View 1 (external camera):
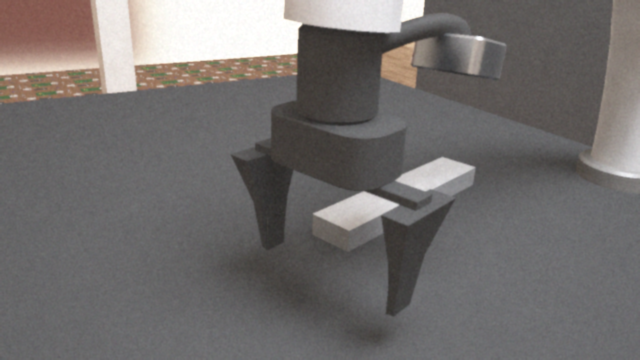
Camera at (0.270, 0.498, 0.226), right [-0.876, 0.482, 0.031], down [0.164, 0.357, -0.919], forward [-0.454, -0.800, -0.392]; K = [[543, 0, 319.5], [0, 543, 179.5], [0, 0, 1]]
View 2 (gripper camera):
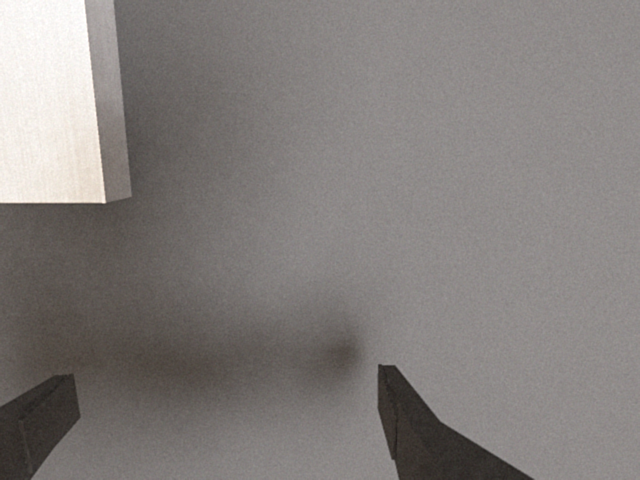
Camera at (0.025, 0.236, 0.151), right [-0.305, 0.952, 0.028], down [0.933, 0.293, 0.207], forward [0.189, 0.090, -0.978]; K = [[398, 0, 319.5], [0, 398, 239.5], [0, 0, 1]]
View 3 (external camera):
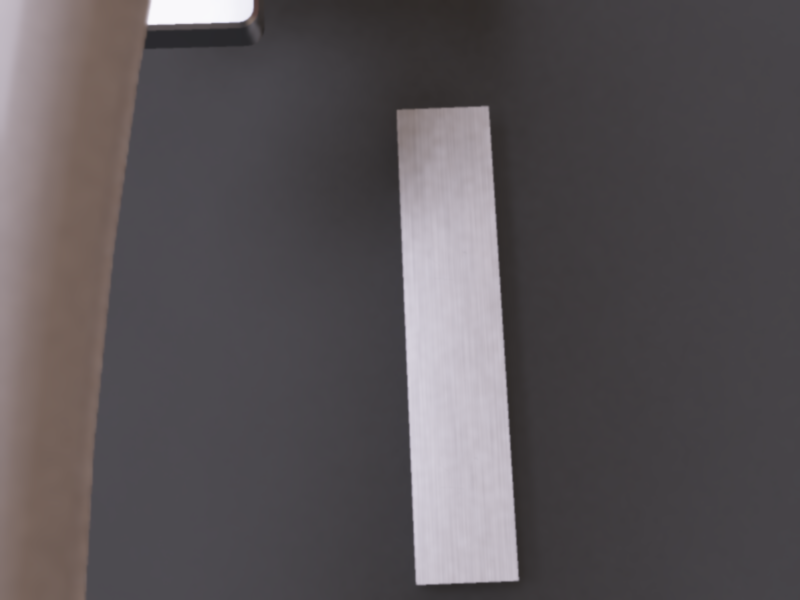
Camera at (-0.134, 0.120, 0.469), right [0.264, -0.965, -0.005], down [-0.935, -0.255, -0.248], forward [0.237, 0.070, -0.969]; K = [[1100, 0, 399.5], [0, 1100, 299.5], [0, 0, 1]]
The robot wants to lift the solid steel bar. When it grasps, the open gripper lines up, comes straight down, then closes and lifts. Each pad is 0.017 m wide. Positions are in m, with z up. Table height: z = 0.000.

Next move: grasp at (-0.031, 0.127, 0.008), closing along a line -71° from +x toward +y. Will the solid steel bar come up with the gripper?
Yes
